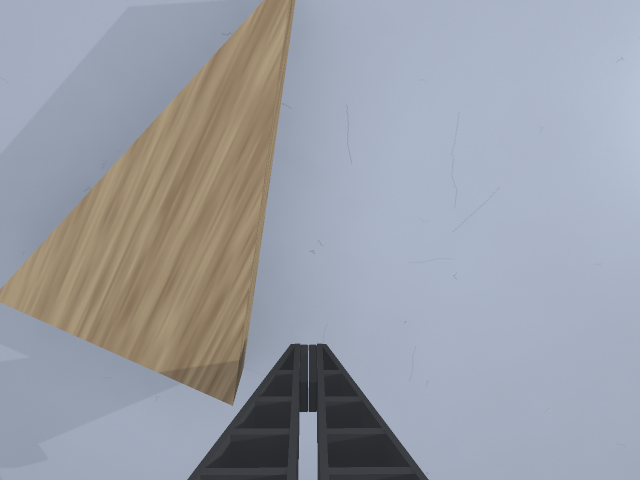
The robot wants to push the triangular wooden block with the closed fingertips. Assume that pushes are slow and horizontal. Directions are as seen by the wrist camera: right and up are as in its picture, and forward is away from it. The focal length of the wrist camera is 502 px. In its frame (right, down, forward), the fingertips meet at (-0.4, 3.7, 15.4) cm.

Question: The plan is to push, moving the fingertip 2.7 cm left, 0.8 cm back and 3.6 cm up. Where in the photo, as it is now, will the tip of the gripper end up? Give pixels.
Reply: (215, 242)

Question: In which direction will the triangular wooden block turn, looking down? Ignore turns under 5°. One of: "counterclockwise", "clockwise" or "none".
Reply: none

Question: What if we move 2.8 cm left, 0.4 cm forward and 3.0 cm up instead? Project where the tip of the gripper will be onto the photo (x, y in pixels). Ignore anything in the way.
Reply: (220, 262)
